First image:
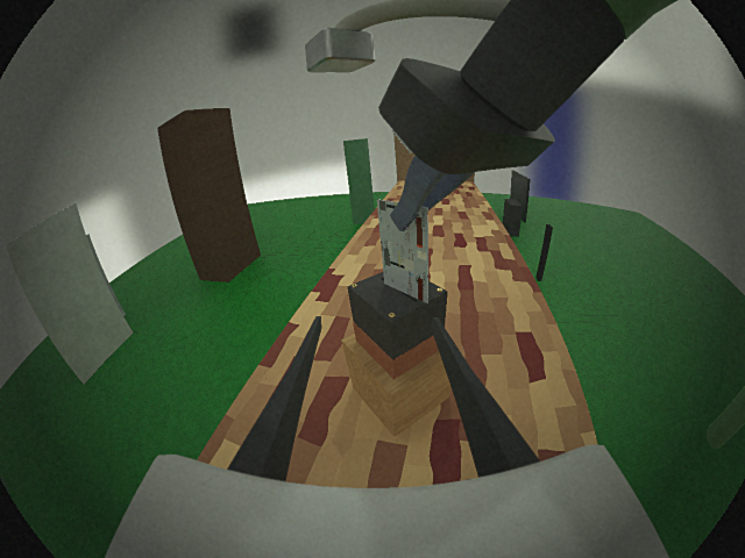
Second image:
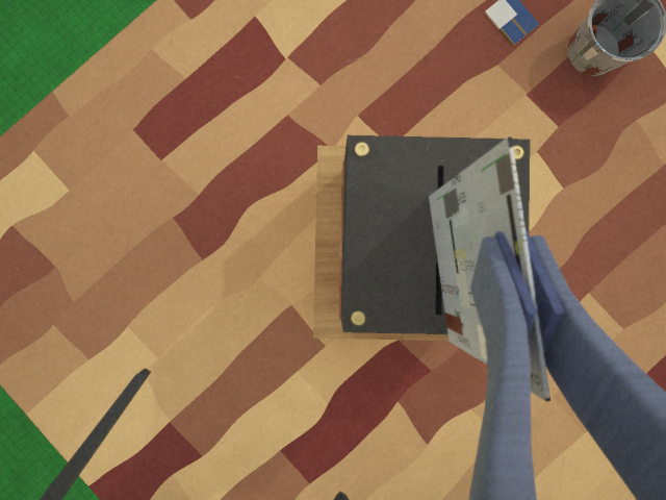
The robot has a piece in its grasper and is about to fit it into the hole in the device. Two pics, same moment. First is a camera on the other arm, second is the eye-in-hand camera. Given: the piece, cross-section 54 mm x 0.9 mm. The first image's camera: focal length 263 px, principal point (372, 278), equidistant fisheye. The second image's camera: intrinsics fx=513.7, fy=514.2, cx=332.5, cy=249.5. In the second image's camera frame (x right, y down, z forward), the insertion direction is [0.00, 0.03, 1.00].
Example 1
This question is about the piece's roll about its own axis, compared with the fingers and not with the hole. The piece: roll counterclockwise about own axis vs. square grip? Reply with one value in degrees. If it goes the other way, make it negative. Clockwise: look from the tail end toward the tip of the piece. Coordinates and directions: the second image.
6
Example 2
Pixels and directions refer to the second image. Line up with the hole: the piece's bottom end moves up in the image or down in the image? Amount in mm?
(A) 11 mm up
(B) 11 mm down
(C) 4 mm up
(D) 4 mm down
A
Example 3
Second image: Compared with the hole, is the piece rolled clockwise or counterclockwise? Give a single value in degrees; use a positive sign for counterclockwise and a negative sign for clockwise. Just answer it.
9
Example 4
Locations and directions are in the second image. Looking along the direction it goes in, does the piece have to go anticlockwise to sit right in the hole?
No
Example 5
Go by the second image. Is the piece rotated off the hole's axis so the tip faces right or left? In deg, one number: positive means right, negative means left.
0
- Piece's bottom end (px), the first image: (404, 292)
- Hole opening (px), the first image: (397, 289)
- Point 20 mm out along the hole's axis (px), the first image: (397, 271)
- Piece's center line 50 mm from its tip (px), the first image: (402, 243)
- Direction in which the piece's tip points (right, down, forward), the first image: [0.10, 0.86, 0.50]
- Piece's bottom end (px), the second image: (440, 268)
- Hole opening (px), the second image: (439, 240)
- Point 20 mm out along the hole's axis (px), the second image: (452, 237)
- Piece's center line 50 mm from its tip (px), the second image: (478, 268)
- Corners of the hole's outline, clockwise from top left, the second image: (437, 166), (444, 166), (441, 314), (435, 314)
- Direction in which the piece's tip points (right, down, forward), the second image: [0.00, 0.04, 1.00]
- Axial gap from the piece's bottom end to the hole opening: 1 mm
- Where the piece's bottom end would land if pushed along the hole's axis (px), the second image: (439, 268)
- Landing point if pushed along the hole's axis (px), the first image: (404, 293)
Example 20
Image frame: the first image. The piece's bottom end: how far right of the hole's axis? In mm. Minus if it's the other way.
7
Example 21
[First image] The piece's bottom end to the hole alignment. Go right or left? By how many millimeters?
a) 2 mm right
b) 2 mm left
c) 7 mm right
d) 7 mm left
d
